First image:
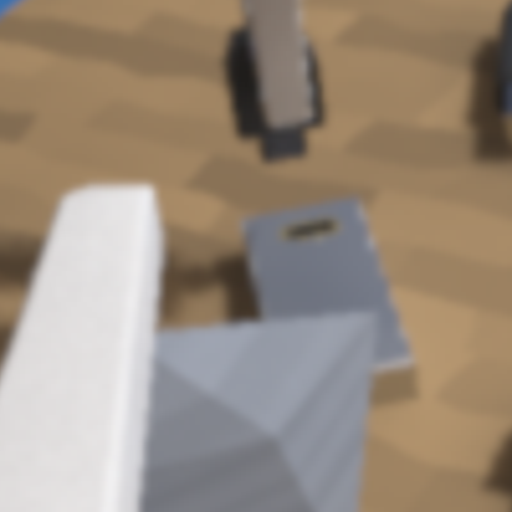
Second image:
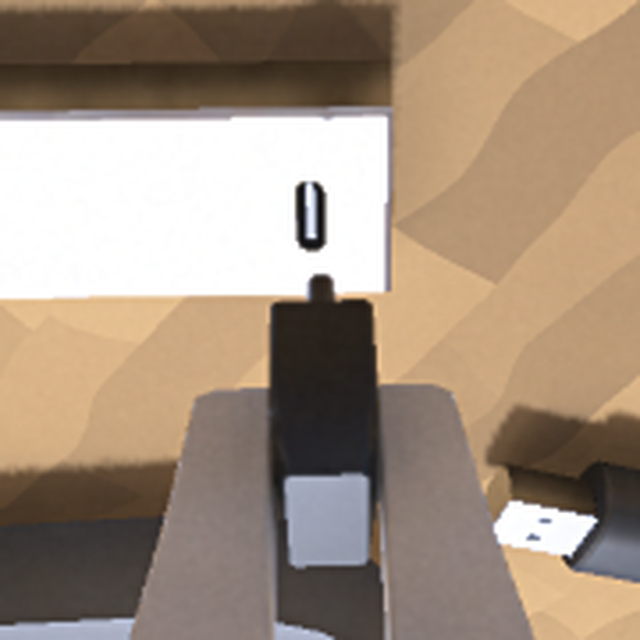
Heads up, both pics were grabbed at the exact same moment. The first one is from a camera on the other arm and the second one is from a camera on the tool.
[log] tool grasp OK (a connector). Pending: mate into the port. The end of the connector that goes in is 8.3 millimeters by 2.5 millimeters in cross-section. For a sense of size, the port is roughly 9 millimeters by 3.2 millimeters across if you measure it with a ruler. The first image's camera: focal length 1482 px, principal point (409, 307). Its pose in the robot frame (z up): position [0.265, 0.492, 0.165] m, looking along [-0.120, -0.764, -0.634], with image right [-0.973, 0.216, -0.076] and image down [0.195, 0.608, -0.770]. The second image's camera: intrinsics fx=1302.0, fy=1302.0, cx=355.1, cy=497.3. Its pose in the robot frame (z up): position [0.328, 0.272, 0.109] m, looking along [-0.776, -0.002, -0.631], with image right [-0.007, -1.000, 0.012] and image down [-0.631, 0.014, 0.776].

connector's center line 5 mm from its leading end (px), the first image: (281, 132)
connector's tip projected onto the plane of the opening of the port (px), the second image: (322, 197)
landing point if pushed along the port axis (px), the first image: (296, 228)
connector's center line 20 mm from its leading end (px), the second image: (326, 479)
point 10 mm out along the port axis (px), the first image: (303, 183)
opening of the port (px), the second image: (310, 216)
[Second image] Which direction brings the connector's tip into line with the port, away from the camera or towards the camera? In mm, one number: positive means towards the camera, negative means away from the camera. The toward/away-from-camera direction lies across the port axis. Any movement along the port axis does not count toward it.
-2.4
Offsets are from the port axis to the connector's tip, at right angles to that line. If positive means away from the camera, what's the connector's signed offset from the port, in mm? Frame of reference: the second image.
-2.4 mm
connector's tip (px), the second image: (321, 306)
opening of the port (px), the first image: (309, 229)
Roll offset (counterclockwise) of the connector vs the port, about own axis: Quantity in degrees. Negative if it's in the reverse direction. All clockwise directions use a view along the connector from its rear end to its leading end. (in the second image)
0
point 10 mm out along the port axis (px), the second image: (309, 286)
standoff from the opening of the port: 15.3 mm
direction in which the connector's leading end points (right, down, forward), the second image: [-0.04, -0.78, 0.63]
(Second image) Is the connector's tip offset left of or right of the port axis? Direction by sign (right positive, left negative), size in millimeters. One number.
1.1
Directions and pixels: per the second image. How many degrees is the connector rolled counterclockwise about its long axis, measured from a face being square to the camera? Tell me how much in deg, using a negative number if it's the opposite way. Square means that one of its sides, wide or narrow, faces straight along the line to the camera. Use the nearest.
0
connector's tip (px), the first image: (285, 157)
